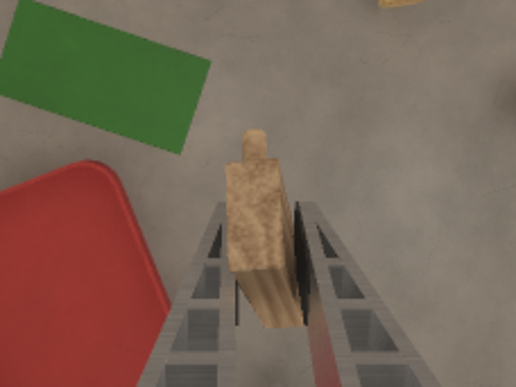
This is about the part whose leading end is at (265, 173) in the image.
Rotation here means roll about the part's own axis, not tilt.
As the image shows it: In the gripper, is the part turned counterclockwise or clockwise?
counterclockwise
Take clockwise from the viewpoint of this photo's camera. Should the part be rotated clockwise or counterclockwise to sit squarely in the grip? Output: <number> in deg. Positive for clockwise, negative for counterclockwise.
10
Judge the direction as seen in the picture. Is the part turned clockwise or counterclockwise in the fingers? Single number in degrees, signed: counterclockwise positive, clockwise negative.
10
